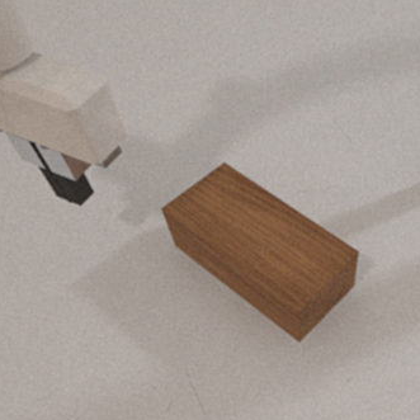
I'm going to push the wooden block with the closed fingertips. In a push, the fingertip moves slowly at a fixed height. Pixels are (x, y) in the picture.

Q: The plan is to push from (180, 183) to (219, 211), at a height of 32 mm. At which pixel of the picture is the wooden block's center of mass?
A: (260, 248)

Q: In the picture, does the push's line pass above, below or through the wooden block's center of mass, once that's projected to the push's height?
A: Through it

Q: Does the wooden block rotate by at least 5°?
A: No
